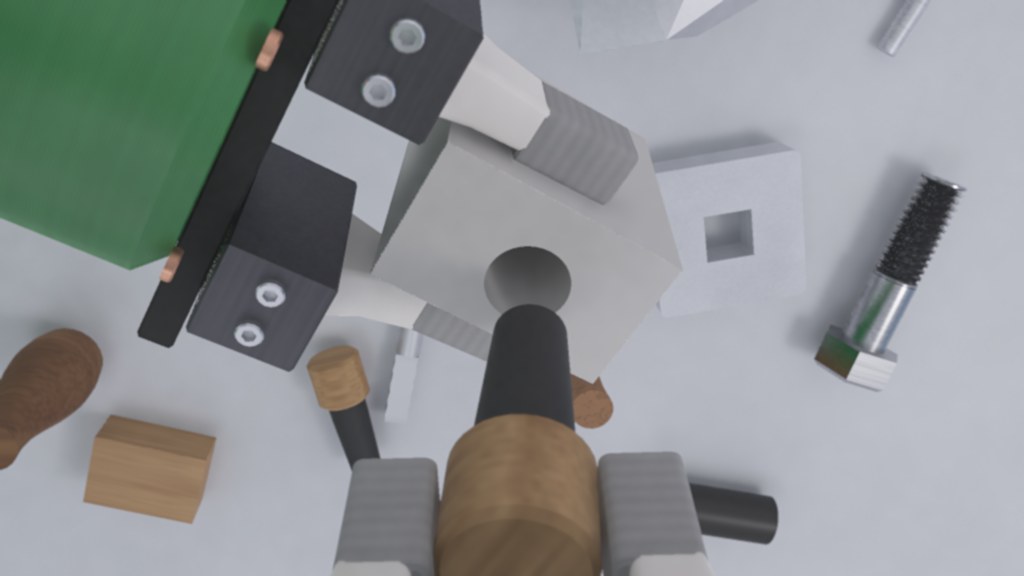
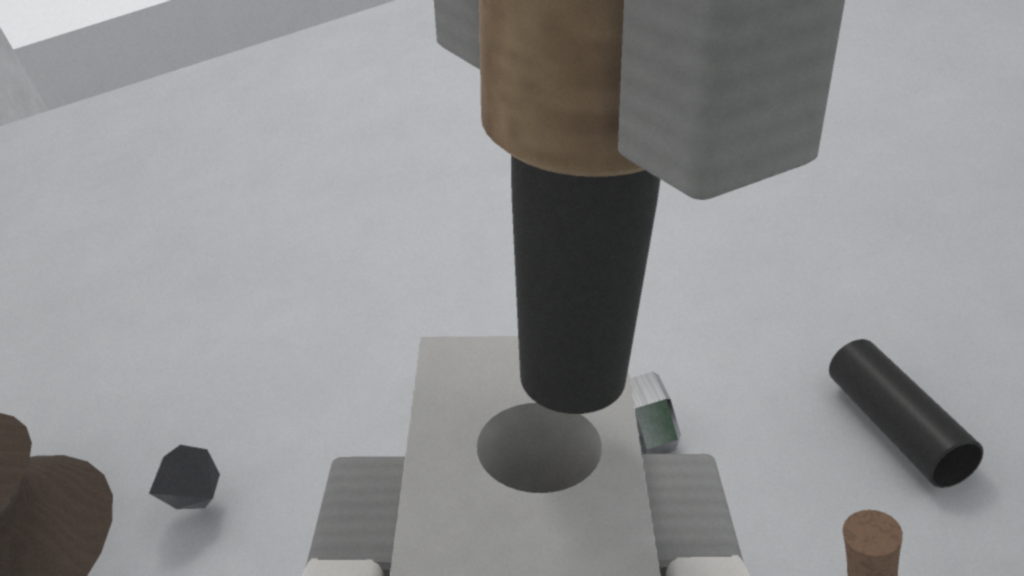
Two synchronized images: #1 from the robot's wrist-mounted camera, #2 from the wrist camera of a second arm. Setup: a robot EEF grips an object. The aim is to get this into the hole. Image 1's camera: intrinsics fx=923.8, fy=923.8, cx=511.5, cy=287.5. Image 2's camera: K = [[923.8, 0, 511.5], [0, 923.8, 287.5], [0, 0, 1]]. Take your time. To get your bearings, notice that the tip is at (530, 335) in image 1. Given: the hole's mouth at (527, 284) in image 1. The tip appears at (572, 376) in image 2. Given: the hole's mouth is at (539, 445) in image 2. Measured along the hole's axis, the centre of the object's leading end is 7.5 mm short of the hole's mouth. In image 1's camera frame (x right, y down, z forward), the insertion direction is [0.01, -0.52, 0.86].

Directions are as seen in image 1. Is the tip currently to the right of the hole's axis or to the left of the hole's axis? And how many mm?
0 mm

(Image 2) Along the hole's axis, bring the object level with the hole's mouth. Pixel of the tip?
(571, 428)

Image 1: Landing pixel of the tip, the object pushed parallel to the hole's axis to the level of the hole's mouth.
(530, 308)

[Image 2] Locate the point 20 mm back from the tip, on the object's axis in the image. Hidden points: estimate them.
(582, 214)

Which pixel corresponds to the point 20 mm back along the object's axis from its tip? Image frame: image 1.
(525, 422)

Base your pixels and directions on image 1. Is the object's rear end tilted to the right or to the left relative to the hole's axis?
Left

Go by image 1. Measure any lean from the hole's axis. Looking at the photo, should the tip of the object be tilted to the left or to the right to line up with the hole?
To the left.

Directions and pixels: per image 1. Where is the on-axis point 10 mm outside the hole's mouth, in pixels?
(527, 320)

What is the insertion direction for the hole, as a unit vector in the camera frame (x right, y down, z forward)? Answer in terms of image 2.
[0.01, 0.81, 0.58]

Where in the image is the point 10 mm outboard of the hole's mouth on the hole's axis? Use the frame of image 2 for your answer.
(539, 374)

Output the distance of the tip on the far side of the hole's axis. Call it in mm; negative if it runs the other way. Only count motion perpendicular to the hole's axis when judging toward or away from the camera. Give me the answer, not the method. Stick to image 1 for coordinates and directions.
4

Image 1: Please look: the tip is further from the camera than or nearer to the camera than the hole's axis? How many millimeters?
4 mm further

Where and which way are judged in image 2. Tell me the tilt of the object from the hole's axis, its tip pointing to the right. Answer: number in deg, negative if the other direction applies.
-1
